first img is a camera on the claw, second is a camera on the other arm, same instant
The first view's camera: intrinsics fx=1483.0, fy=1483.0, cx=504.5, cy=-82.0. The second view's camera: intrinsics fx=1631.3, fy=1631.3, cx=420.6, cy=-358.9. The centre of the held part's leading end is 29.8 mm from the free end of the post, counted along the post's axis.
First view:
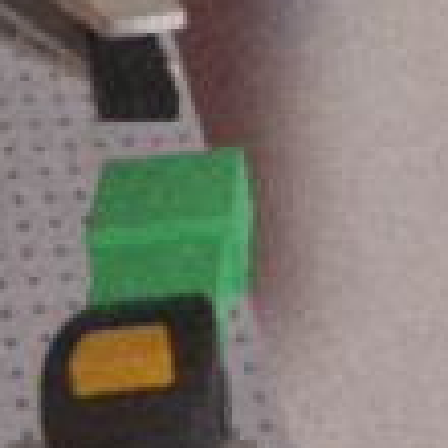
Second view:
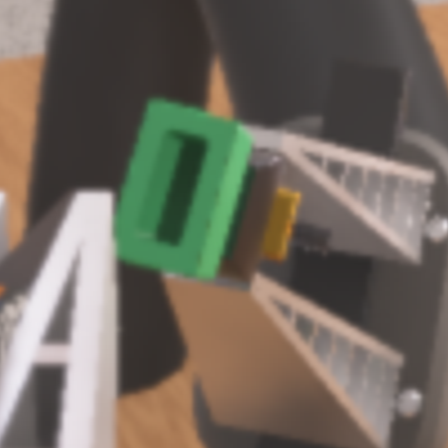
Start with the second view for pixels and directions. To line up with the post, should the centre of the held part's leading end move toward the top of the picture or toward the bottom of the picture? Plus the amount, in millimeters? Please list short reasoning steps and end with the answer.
Leading end at [172, 187], post at [89, 250]
Gap along the axis ≈ 29.8 mm
Pushed straight on, it lands at [127, 249]
Its miss has a component of 1.1 px toward the top of the picture
Scale that way ≈ 10.37 px/mm
Offset = 1.1 / 10.37 = 0.1 mm
Final answer: down, 0.1 mm

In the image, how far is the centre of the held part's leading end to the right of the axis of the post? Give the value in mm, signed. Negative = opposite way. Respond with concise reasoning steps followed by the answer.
Leading end at [172, 187], post at [89, 250]
Gap along the axis ≈ 29.8 mm
Pushed straight on, it lands at [127, 249]
Its miss has a component of 37.9 px to the right
Scale that way ≈ 9.99 px/mm
Offset = 37.9 / 9.99 = 3.8 mm
Final answer: 3.8

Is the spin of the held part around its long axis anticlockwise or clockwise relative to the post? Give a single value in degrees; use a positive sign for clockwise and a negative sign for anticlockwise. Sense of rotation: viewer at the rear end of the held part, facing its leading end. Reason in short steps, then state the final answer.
Across its leading end, its midline runs from [148, 267] to [195, 109]
Matched to the post, that would run from [167, 269] to [176, 107]
So it's rolled about 14° anticlockwise
Final answer: -14

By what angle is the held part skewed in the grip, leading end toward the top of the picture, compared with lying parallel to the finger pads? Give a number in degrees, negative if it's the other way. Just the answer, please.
-6

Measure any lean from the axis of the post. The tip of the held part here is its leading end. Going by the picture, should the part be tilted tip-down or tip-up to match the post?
tip-down

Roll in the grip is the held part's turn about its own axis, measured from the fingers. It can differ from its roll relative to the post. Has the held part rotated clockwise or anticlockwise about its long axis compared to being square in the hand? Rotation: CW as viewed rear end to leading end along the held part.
anticlockwise
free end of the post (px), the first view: [139, 108]
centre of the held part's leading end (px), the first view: [178, 189]
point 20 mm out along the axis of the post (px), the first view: [162, 176]
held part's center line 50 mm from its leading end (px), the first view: [134, 440]
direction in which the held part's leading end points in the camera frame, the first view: [-0.12, -0.34, 0.93]
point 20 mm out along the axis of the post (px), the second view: [125, 206]
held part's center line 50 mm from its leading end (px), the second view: [222, 209]
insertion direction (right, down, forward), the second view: [0.00, -0.12, -0.99]
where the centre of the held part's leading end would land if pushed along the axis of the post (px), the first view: [143, 85]
